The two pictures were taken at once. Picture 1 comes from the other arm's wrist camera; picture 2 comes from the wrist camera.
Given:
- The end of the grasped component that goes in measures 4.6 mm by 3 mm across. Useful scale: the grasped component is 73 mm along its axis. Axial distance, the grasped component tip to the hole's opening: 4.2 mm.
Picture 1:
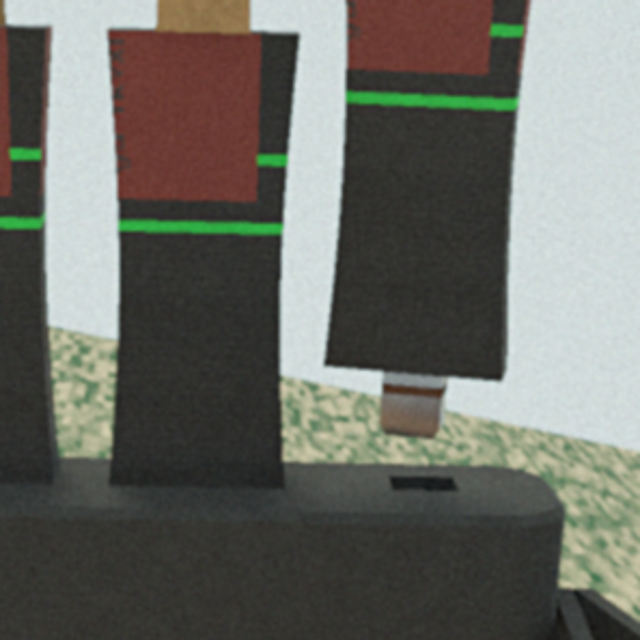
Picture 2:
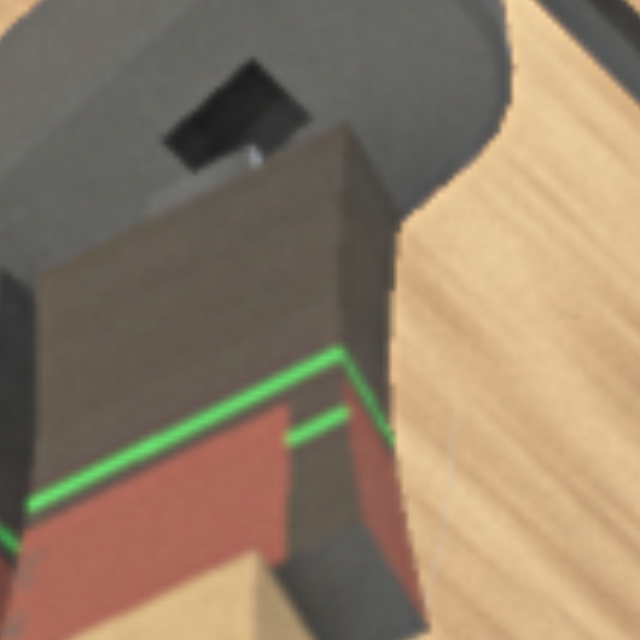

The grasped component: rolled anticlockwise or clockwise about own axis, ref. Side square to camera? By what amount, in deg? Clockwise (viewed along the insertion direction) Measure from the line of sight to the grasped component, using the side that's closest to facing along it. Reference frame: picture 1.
8° clockwise
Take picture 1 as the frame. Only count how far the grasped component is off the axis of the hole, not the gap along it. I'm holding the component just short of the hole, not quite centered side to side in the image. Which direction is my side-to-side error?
Leftward.
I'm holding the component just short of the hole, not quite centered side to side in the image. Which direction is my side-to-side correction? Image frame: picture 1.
Rightward.
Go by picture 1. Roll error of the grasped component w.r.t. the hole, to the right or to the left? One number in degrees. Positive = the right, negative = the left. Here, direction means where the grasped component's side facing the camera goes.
-15
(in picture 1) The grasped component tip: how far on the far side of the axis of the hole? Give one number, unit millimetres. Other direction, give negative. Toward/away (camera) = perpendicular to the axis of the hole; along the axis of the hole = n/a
0
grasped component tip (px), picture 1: [411, 433]
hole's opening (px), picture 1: [423, 483]
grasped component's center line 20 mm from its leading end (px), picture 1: [428, 168]
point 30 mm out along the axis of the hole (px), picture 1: [449, 84]
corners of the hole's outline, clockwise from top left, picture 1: [388, 475], [453, 477], [459, 491], [392, 490]
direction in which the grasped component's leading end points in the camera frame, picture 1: [-0.02, 0.94, 0.34]
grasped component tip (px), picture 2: [219, 194]
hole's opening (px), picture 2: [236, 129]
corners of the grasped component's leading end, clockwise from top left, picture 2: [162, 190], [245, 147], [275, 198], [192, 240]
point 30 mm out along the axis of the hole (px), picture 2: [230, 460]
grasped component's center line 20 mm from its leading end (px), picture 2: [213, 414]
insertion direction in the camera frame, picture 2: [-0.02, -0.49, 0.87]
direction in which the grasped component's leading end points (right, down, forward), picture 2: [-0.02, -0.49, 0.87]
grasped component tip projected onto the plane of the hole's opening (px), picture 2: [220, 154]
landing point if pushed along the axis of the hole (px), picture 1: [408, 484]
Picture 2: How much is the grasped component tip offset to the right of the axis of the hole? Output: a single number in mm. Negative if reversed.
-1
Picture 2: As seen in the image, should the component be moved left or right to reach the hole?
Right
